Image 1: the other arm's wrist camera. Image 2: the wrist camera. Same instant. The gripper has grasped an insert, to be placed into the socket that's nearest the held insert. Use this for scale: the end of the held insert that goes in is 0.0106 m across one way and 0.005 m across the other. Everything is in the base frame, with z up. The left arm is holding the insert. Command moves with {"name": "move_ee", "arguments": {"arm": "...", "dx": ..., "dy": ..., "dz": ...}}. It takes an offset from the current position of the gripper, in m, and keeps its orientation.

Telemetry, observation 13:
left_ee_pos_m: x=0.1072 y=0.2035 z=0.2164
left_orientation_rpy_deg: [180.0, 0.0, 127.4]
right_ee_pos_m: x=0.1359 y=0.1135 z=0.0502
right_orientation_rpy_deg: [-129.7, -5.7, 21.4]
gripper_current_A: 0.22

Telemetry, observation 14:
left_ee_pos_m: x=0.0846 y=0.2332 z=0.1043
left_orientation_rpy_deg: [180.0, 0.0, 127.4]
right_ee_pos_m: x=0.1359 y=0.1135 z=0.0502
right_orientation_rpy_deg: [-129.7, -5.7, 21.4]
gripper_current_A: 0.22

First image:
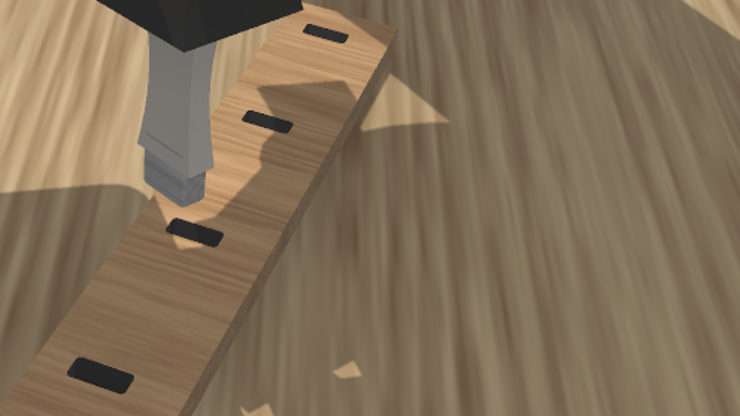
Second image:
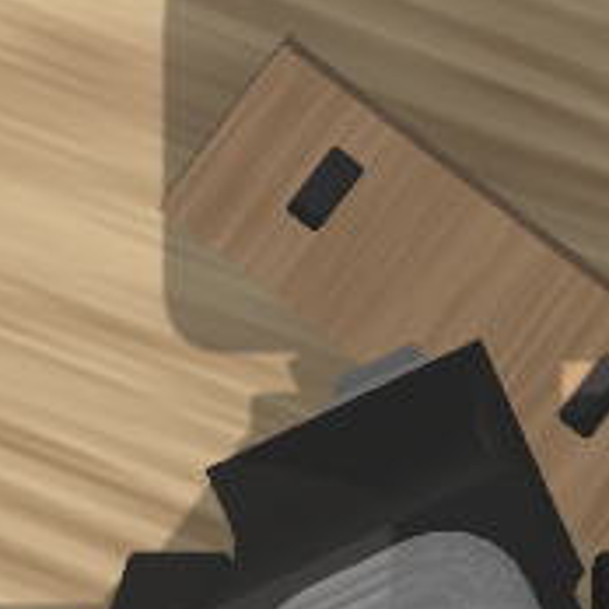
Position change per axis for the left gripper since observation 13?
x=-0.0226 y=0.0297 z=-0.1121
